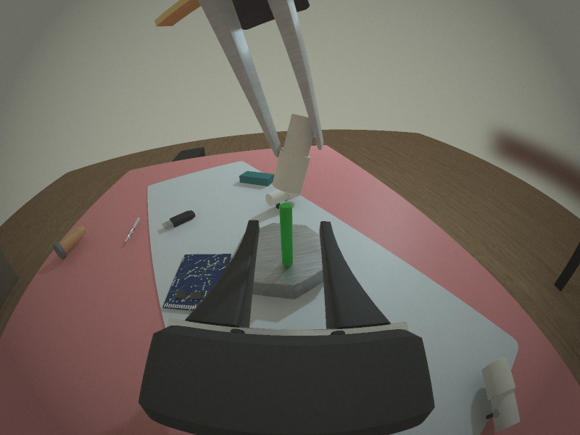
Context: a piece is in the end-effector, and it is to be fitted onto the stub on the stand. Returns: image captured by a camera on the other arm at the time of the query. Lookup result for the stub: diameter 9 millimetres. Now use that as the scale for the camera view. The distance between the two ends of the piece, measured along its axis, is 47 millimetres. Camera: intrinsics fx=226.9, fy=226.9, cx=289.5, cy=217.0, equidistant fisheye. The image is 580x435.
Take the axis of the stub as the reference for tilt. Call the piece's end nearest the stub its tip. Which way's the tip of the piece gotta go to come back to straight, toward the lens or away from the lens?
Away

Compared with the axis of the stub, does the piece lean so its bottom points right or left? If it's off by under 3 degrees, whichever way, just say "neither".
left

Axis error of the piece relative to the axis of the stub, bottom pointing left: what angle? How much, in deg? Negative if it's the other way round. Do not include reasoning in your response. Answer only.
15

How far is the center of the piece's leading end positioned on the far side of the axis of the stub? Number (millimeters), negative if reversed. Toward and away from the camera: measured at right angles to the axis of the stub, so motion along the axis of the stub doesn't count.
-0.8

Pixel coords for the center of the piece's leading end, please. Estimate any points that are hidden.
[286, 187]

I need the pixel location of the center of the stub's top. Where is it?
[285, 205]

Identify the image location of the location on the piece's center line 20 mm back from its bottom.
[294, 158]

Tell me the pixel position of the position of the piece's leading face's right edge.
[301, 191]

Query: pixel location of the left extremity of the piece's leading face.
[272, 184]

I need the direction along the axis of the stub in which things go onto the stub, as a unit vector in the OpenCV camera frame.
[0.02, 0.85, 0.52]

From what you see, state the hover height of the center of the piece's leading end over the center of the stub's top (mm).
13.3

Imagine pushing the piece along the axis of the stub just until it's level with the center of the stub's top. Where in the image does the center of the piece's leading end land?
[287, 205]

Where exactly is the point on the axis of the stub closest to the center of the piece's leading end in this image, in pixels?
[285, 187]
